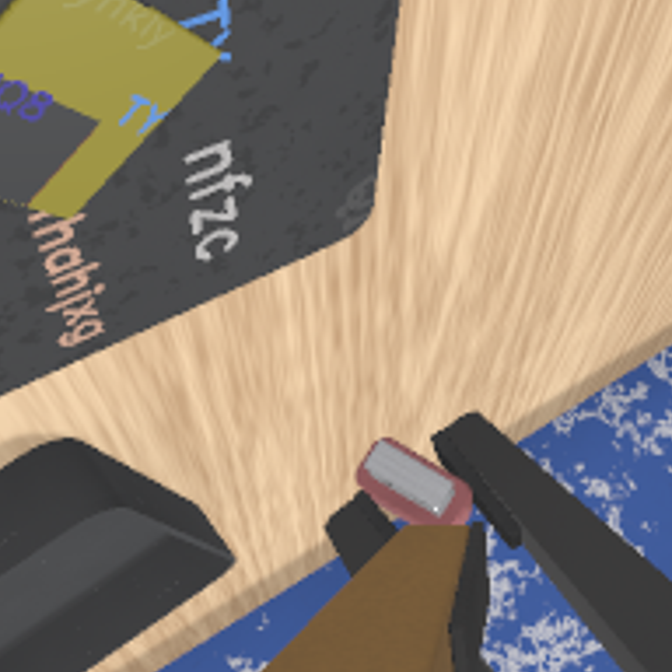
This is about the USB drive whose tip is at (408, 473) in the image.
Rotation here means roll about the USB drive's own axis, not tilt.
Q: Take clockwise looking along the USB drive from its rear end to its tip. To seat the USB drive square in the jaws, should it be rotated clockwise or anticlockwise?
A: Anticlockwise

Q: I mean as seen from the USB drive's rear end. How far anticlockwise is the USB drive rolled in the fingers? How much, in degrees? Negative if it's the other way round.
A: -20

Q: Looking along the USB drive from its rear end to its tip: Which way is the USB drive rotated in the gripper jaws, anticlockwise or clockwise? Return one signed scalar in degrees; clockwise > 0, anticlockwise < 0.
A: 20
